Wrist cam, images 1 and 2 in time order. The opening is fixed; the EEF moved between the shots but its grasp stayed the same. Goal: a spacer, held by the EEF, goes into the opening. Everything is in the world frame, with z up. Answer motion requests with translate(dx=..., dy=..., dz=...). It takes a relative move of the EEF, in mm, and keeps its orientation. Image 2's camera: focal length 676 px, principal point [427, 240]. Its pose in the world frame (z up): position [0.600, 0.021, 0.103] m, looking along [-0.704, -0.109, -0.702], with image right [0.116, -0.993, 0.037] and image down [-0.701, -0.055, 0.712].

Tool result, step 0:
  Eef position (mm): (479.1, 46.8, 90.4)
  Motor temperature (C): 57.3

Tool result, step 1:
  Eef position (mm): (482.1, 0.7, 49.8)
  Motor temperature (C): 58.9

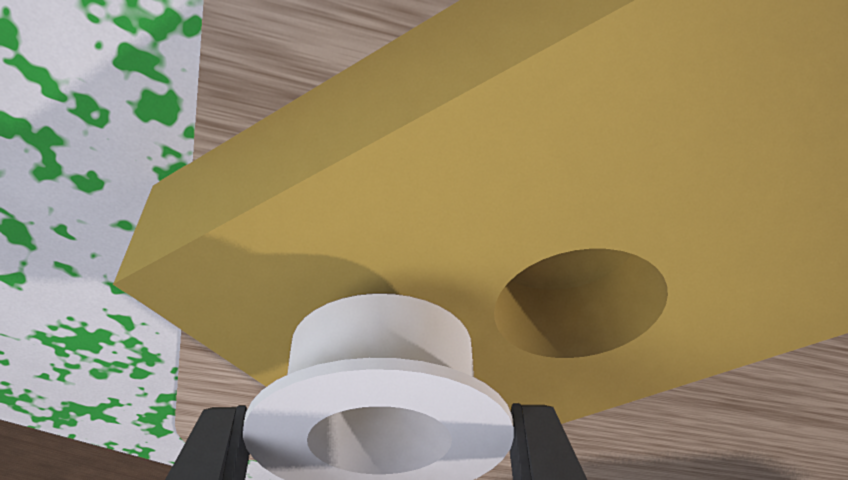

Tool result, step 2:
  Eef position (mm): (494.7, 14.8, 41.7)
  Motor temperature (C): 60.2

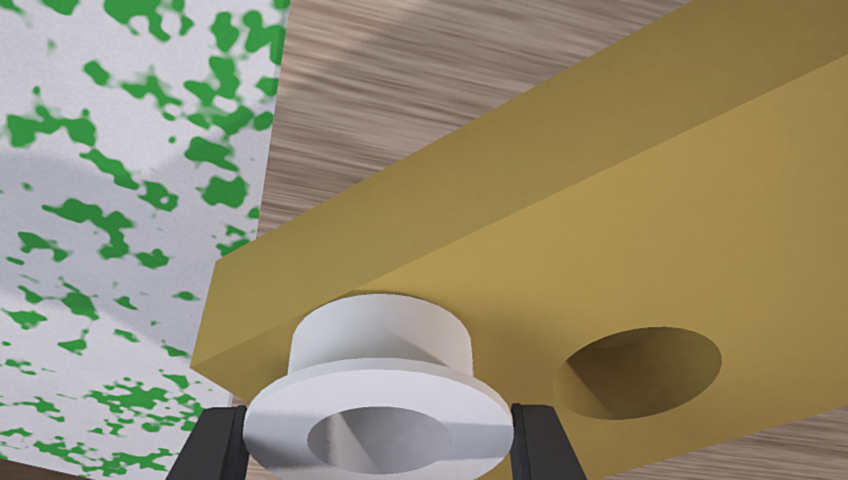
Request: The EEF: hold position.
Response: translate(dx=0.0, dy=0.0, dz=0.0)
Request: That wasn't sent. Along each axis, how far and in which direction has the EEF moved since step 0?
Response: (15.6, -32.0, -48.7)
